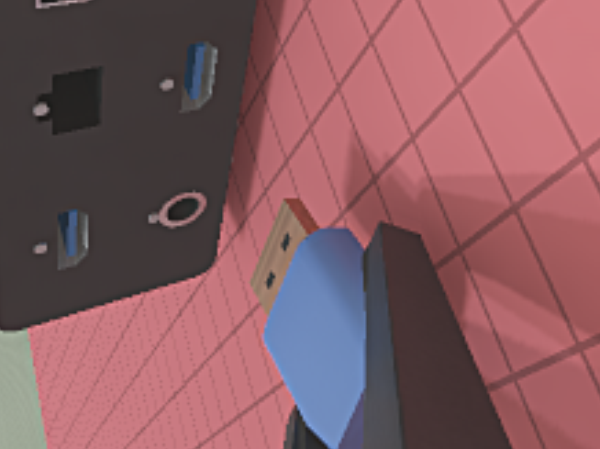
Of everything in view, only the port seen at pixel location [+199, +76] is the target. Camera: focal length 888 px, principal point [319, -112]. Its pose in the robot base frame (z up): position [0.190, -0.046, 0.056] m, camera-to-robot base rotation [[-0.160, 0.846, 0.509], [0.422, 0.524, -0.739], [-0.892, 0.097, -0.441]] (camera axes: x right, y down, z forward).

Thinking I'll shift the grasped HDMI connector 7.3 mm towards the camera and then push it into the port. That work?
Not yet. Tilt the grasped HDMI connector's rear end 5° left and 10° away from the camera, pivoting on its leading end. Twist it 19° counterclockwise, as seen from its rear end. Then make that move, and guide it straight in.
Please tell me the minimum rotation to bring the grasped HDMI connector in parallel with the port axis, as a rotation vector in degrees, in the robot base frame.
[0, 0, -11]
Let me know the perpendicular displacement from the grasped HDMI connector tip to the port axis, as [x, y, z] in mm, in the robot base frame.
[-6.6, 0.0, 3.2]
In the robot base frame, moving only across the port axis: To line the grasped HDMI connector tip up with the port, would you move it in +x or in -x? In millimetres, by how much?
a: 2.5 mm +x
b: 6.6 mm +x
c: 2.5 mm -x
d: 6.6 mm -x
d
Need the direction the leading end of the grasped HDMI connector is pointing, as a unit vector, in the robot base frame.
[0.20, -0.98, 0.00]
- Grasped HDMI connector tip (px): [279, 239]
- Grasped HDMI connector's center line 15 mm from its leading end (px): [328, 319]
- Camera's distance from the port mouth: 14.5 cm
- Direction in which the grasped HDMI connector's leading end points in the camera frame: [-0.45, -0.35, 0.82]
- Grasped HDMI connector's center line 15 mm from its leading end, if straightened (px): [324, 335]
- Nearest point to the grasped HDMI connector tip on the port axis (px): [264, 214]
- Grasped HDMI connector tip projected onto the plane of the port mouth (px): [214, 102]
